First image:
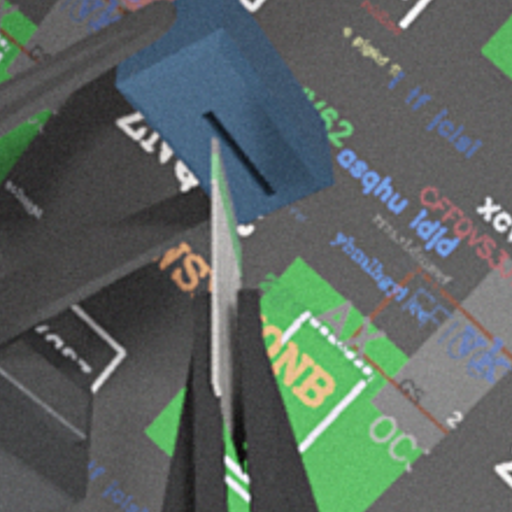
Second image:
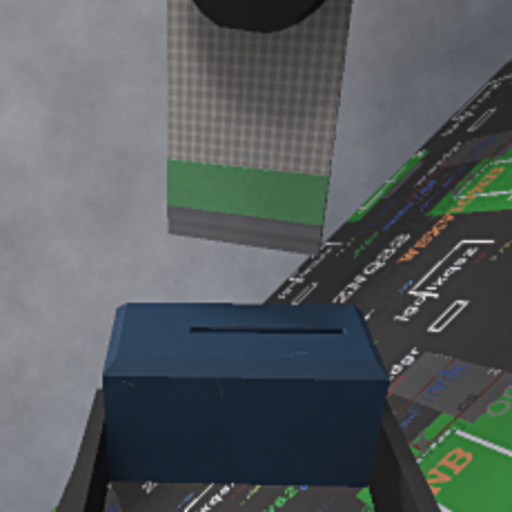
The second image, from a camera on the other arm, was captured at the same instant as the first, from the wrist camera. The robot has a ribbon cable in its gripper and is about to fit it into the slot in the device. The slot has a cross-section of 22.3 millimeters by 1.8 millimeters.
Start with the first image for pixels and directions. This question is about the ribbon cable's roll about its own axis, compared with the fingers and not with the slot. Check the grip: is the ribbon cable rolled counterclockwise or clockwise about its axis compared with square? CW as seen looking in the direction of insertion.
Counterclockwise
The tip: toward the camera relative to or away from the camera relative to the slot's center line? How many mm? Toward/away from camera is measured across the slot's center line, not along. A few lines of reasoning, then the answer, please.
The first image: tip at (226, 189), slot at (240, 156)
The second image: tip at (241, 243), slot at (267, 329)
Let g be the gap along the axis, d the offset away from the first image's camera, and s the offset to the right in the first image
s ≈ -2.6 mm
In the first image it looks 5.2 mm out along the axis: 0.63 g + 0.78 d + 0.01 s = 5.2
In the second image it looks 11.2 mm out along the axis: 0.89 g - 0.18 d + 0.42 s = 11.2
Solving: g = 13.0 mm, d = -3.8 mm
=> Toward, 3.8 mm
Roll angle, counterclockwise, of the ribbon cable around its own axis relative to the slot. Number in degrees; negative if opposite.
-22
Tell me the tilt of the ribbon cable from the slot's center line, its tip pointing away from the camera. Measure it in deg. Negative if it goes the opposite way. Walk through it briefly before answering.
Tip at (226, 189)
30 mm back along its center line: (228, 327)
If it were straight, that would be at (228, 327)
The difference has a component of 0.0 px away from the camera
At about 4.66 px/mm, that's 0.0 / 4.66 = 0.0 mm
Its tail end leans asin(0.0 / 30) = 0° that way
=> 0
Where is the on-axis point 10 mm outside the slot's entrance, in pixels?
(242, 194)
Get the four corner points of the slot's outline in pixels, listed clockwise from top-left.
(202, 116), (211, 111), (276, 195), (268, 199)
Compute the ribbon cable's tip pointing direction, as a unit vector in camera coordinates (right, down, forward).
[-0.02, -0.78, 0.63]
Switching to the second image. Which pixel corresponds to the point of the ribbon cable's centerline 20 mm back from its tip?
(251, 78)
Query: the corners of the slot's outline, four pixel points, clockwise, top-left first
(190, 325), (342, 327), (345, 333), (190, 331)
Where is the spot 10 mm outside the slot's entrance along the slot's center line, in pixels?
(272, 264)
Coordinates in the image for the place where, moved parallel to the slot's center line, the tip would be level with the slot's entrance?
(235, 330)
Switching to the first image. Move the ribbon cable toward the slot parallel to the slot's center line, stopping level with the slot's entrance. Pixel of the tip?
(225, 140)
